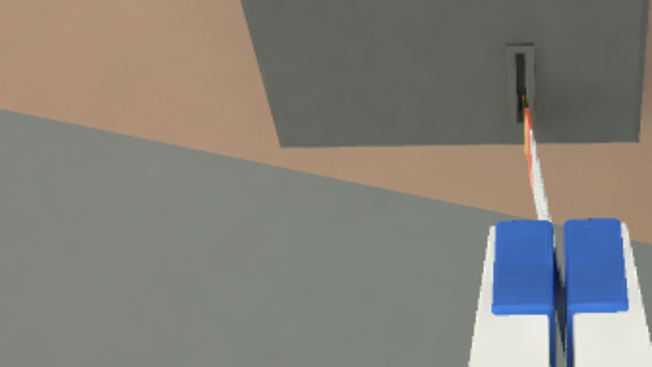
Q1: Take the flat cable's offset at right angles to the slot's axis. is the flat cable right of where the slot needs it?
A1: yes
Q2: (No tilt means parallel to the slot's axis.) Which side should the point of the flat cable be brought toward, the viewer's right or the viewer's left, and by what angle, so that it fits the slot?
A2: The viewer's right, 7.6°
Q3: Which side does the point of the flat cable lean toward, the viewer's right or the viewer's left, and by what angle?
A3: The viewer's left, 7.6°
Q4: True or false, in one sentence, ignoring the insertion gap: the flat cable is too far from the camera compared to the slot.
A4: True, it is too far from the camera.
